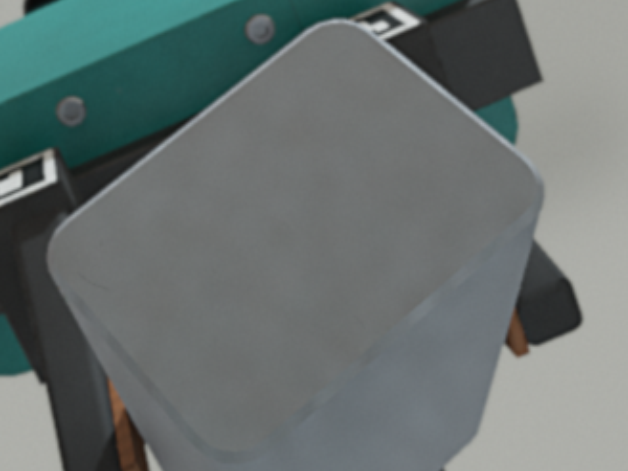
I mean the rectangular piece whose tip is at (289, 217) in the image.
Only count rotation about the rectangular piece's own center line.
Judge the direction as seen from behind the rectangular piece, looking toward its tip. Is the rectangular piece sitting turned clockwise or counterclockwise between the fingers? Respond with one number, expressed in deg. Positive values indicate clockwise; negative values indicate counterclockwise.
19
